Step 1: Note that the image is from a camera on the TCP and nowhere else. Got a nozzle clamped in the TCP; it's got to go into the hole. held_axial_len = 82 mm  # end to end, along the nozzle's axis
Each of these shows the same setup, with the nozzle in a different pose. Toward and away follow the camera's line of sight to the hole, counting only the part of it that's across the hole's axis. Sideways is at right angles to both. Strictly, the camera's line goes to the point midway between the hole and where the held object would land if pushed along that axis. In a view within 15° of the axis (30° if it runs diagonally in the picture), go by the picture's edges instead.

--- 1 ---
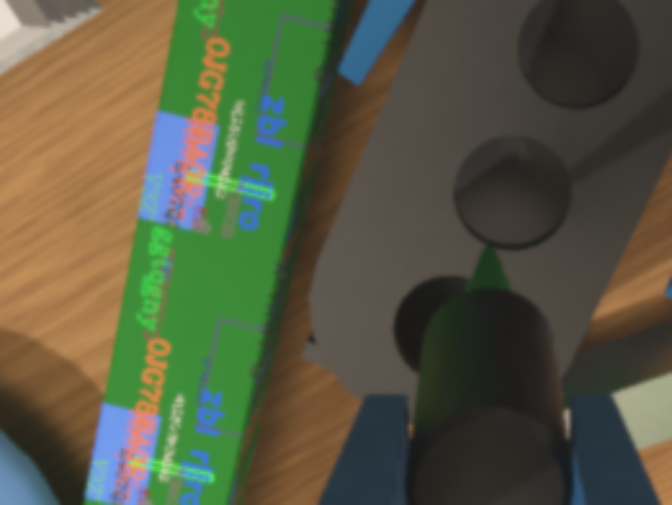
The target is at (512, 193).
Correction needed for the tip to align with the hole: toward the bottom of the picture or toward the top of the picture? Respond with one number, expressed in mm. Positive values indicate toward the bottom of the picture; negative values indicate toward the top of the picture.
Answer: -6.0
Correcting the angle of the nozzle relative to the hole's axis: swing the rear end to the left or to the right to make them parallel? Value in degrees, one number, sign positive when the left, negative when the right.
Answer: 0.0
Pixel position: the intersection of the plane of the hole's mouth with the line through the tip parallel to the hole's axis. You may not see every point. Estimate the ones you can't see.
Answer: (489, 232)

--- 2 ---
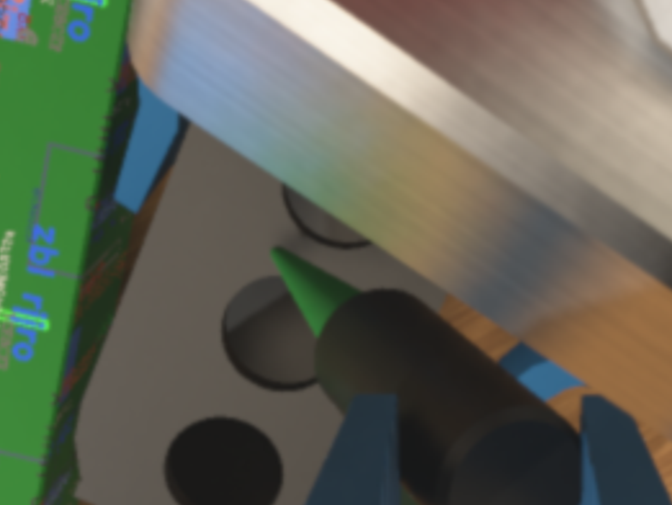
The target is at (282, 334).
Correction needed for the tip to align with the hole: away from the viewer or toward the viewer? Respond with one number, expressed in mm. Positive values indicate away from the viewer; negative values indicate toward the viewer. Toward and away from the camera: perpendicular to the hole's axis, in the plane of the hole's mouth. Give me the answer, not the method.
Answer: +12.0
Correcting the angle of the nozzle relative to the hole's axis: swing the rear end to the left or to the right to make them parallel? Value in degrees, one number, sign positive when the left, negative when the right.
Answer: +21.3
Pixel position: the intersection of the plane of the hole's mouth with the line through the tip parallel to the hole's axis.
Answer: (280, 246)

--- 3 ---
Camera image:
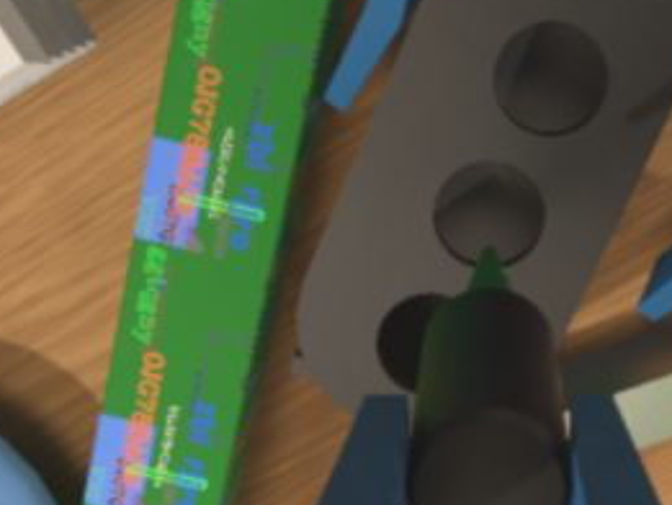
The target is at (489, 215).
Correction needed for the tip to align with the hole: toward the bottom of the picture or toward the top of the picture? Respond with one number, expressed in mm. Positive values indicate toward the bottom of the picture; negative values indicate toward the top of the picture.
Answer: 0.0
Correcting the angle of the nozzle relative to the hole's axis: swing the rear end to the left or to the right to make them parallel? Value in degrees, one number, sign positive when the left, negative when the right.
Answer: 0.0
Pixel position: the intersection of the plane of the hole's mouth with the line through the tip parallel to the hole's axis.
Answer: (489, 215)

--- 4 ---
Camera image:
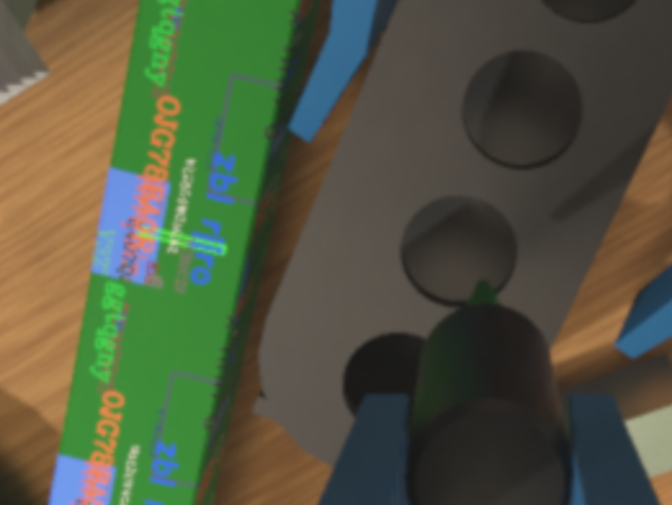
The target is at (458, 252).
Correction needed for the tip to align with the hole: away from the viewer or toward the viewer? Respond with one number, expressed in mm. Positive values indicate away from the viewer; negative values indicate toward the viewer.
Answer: -1.8
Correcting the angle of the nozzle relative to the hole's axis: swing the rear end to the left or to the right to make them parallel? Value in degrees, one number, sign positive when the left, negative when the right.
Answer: +0.5
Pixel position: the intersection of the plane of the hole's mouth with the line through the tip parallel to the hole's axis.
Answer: (483, 265)

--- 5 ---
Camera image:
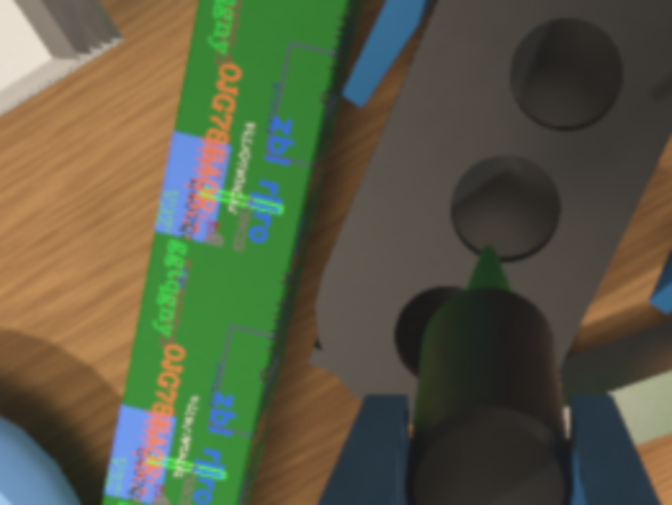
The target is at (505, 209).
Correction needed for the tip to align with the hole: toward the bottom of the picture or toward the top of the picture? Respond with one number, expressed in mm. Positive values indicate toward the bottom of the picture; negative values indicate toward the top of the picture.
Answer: 0.0
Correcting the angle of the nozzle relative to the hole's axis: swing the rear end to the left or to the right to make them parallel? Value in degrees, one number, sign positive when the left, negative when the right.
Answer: +0.1
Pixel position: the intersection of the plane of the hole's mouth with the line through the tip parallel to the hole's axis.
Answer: (488, 209)

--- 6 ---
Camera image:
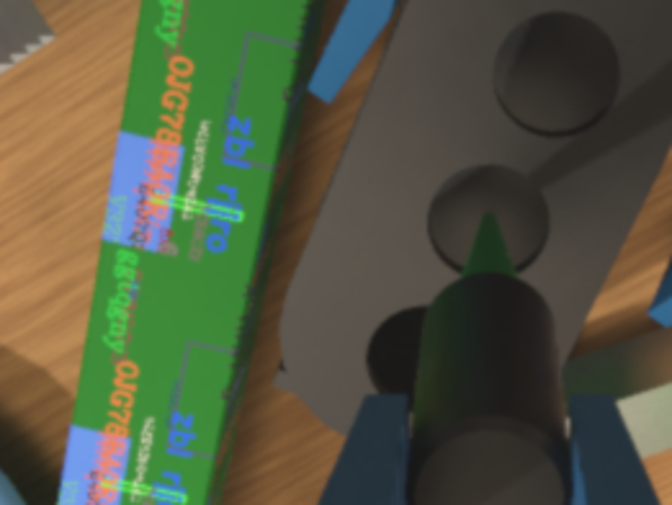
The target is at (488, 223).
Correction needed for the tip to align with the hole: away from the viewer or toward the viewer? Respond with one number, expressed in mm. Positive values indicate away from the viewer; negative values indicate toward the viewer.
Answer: +1.7
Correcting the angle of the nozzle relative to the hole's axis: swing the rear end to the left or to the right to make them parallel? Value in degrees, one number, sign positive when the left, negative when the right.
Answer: 0.0
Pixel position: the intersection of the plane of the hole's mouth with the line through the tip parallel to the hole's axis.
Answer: (489, 212)

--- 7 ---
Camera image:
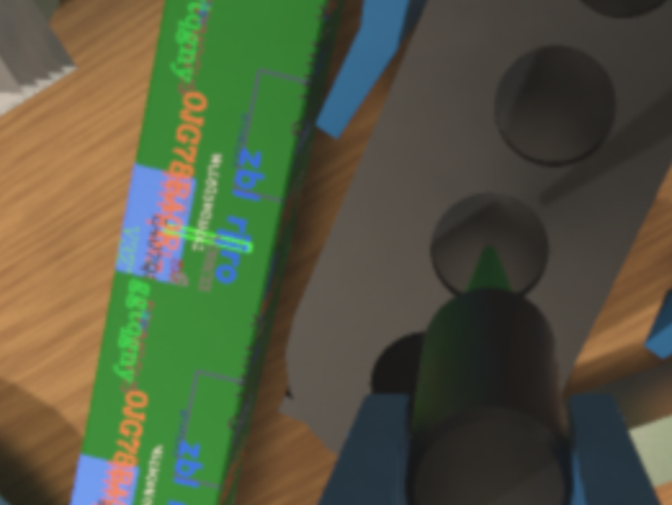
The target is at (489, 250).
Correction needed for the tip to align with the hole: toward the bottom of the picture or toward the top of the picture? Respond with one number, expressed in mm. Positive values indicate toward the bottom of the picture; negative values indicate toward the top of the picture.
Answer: +2.1
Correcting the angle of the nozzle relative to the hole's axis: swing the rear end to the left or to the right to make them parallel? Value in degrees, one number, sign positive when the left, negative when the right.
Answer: 0.0
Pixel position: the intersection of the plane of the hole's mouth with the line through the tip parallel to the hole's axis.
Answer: (489, 237)

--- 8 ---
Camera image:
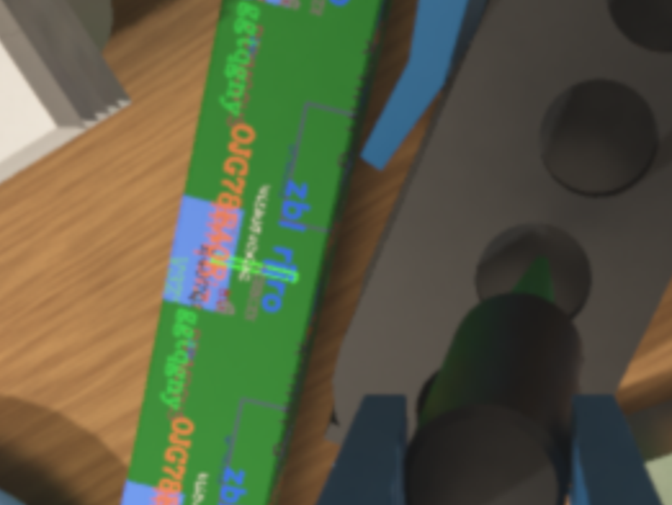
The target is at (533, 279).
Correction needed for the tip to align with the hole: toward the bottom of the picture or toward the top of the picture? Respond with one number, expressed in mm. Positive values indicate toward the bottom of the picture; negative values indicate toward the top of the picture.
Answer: +5.8
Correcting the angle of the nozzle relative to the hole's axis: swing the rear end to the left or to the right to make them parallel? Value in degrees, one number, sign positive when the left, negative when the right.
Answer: -5.7
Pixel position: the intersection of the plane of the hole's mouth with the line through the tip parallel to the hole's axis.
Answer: (538, 243)
